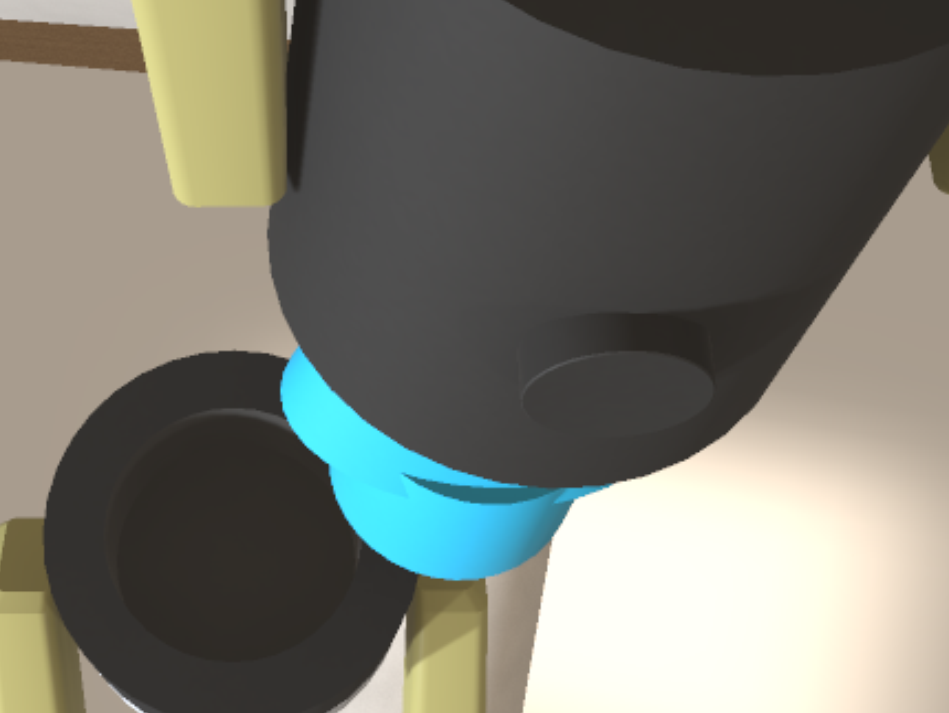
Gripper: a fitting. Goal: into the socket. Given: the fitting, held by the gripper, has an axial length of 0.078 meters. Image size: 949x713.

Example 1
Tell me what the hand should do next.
Swing the fitting's back end 4° to the left and 12° toward the bottom of the picture, pivoting on its leading end. Shift the fitting 0.0182 m to the left and 0.0042 m toward the bottom of the picture. Then push it straight in.
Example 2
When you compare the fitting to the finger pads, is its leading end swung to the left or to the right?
Left
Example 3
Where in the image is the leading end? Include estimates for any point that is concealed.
(449, 469)
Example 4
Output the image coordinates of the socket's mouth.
(232, 532)
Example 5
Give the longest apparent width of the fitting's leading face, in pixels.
233
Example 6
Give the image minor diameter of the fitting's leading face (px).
207
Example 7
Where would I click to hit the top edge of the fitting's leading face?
(442, 367)
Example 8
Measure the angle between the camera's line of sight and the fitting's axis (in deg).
26
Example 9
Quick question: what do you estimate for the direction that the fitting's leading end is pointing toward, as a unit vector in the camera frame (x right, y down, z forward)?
[-0.03, 0.45, 0.89]
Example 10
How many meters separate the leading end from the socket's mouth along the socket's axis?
Unclear from nearly end-on: about 0.0000 to 0.0100 m. A side view would settle it.
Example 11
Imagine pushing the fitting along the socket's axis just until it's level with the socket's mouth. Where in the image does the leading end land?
(444, 482)
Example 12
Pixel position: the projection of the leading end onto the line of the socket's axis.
(230, 521)
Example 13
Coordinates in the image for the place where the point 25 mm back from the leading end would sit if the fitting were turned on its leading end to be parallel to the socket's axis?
(482, 391)
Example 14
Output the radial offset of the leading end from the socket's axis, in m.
0.0187
